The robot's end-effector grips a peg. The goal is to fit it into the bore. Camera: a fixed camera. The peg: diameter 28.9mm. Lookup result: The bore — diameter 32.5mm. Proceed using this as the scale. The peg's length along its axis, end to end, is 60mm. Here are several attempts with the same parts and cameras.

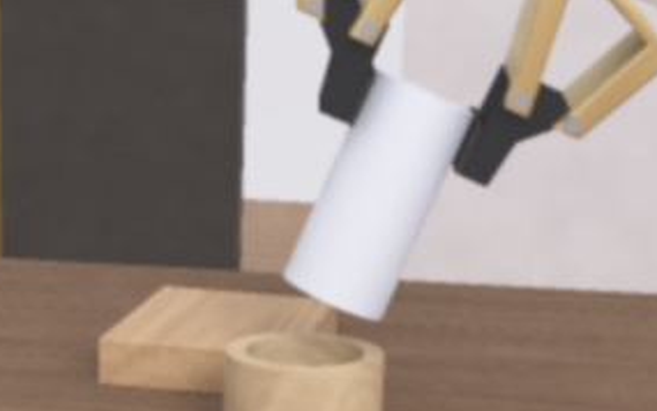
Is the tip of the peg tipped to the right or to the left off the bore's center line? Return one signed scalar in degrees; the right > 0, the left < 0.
-22
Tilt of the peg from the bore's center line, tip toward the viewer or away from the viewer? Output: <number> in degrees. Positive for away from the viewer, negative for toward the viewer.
-4
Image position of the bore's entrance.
[304, 351]
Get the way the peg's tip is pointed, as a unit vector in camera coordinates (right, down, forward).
[-0.41, 0.88, 0.22]

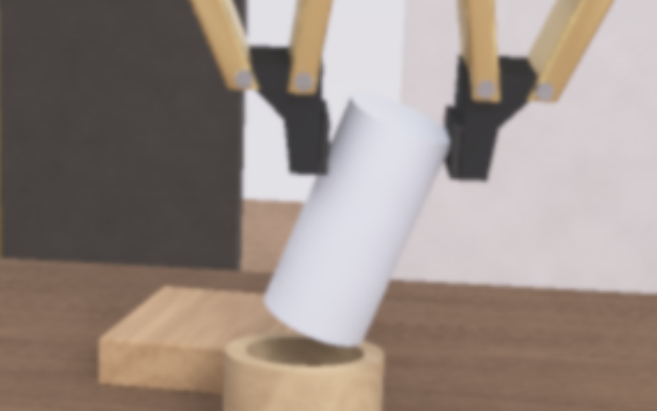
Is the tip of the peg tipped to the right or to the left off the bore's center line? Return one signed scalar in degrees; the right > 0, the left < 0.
-20
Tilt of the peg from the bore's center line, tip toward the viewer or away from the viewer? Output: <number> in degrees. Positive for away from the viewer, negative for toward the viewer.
7
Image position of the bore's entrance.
[304, 351]
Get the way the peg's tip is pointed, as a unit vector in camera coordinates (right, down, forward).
[-0.40, 0.83, 0.39]

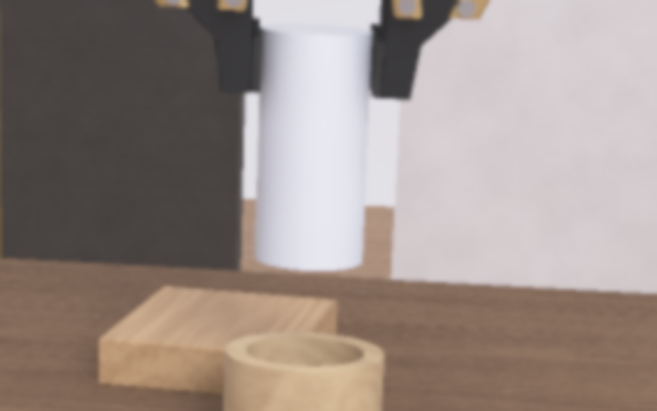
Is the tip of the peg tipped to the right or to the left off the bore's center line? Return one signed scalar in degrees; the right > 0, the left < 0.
0
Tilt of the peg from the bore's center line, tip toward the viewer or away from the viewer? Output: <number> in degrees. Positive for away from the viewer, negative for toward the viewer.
0
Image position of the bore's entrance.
[304, 351]
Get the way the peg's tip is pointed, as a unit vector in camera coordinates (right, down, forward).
[-0.05, 0.95, 0.31]

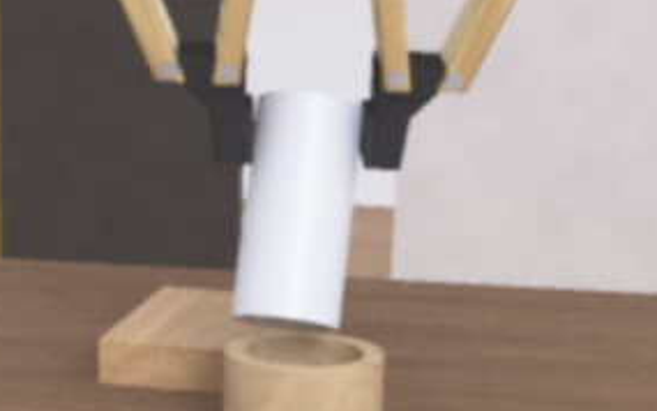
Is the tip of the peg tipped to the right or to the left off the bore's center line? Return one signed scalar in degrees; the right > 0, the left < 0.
-5
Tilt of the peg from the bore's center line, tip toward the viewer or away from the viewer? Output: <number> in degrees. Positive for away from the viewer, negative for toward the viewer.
-21
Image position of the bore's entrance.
[304, 351]
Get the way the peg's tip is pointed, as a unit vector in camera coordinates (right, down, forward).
[-0.11, 0.99, -0.05]

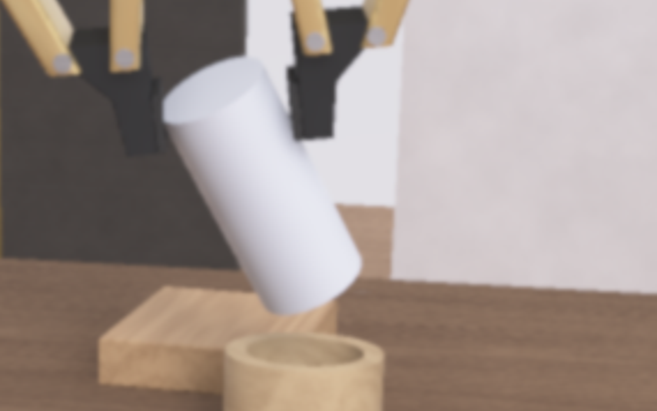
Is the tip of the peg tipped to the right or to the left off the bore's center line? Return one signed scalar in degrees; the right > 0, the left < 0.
26
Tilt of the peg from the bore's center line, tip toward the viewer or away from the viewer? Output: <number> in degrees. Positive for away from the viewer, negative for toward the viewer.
19
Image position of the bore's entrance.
[304, 351]
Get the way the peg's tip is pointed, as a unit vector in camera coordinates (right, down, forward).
[0.39, 0.73, 0.56]

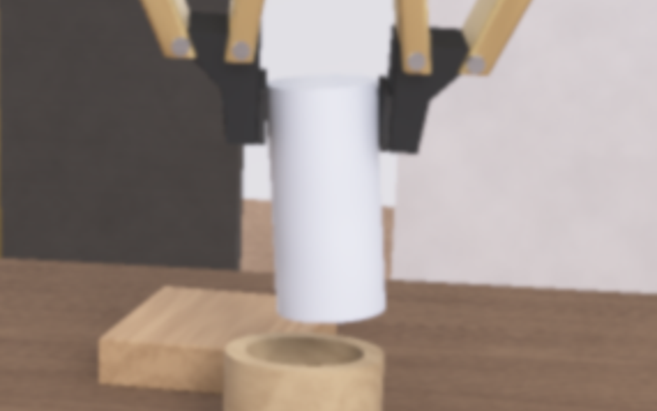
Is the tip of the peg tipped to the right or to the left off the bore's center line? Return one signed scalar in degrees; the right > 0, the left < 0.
5
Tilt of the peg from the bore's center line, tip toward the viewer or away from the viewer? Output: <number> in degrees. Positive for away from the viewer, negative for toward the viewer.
1
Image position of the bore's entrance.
[304, 351]
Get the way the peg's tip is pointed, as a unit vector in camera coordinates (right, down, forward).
[0.03, 0.94, 0.33]

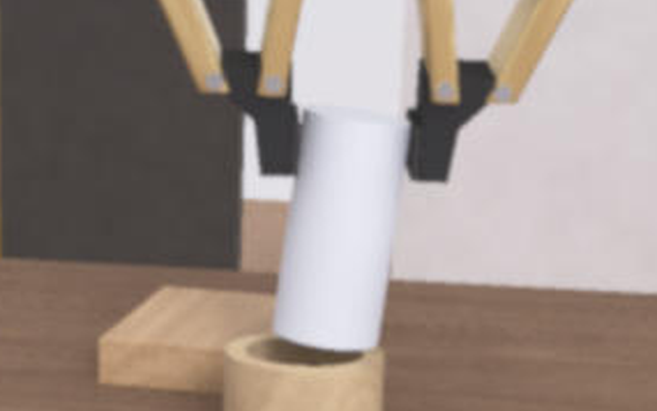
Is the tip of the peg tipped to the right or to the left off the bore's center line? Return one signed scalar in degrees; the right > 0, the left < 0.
-6
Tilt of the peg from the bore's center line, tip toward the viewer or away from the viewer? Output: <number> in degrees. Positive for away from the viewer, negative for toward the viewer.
-1
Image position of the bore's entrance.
[304, 351]
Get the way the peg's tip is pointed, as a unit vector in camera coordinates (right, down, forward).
[-0.16, 0.94, 0.30]
